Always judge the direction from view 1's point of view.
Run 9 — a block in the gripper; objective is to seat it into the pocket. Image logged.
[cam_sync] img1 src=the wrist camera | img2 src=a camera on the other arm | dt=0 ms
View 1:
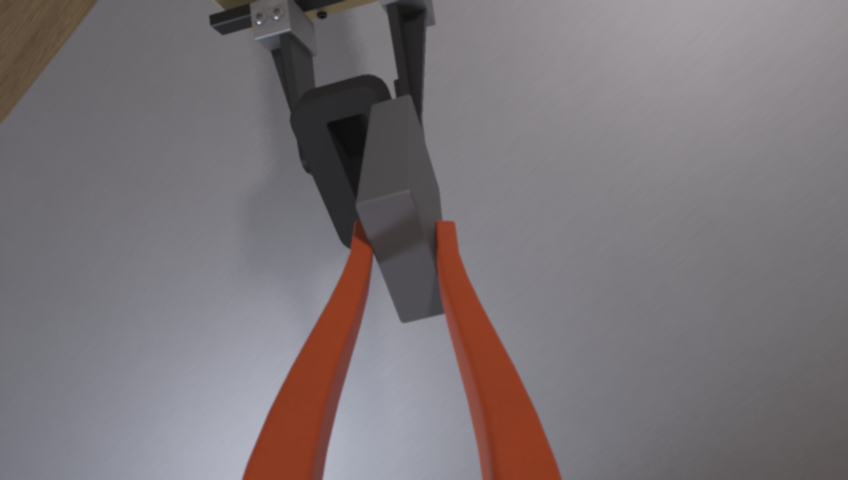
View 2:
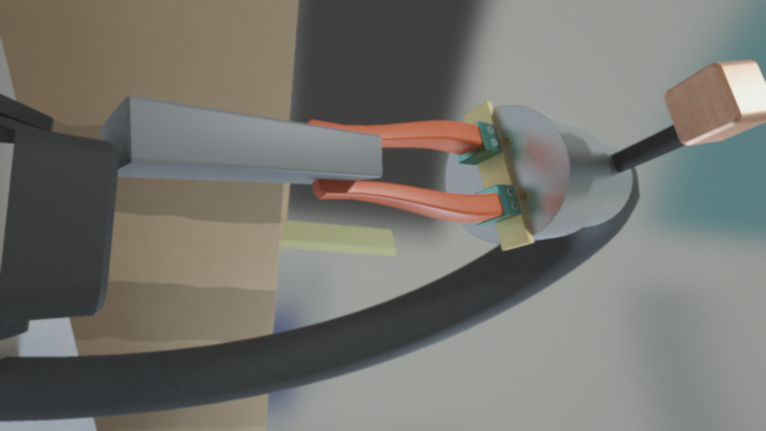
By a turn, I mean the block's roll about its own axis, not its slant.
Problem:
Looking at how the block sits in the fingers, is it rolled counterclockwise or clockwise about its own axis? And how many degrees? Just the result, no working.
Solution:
17° counterclockwise
